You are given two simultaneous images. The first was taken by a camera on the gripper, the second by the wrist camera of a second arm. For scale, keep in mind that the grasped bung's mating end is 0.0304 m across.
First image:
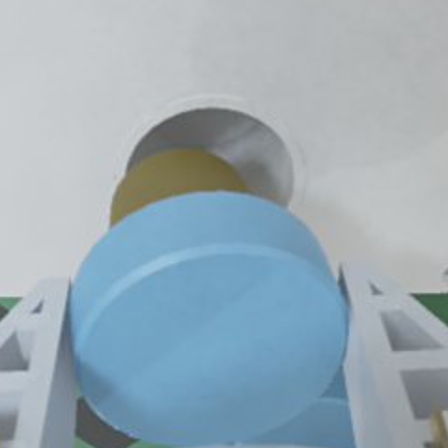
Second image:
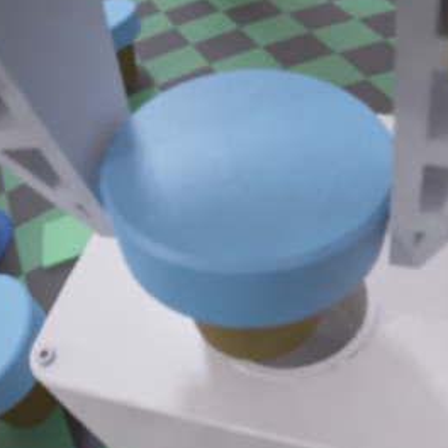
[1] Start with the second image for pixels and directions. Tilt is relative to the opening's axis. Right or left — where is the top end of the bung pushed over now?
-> It is pushed over to the right.

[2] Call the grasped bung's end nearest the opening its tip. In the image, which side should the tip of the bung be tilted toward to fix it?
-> Right

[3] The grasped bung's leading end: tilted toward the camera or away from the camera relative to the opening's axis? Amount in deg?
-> away, 2.7°

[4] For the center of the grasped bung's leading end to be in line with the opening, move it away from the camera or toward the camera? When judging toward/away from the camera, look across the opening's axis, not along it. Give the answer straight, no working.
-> away

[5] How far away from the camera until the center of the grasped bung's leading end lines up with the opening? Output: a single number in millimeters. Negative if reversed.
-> +0.8

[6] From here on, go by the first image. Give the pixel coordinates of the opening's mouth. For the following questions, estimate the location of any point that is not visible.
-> (209, 184)

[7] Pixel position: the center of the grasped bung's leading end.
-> (179, 209)

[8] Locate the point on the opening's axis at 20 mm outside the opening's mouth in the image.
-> (214, 251)

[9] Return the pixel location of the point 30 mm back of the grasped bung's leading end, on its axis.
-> (205, 317)

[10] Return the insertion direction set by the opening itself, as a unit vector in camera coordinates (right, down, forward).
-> [-0.02, -0.69, 0.73]

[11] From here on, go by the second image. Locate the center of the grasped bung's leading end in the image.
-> (256, 303)

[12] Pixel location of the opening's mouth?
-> (290, 300)

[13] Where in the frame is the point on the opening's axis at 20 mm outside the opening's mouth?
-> (278, 233)

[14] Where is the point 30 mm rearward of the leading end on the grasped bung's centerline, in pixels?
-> (251, 195)

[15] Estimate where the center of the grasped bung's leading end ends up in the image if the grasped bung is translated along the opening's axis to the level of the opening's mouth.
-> (258, 310)

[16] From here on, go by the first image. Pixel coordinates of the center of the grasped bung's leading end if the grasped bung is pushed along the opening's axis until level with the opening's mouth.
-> (179, 201)
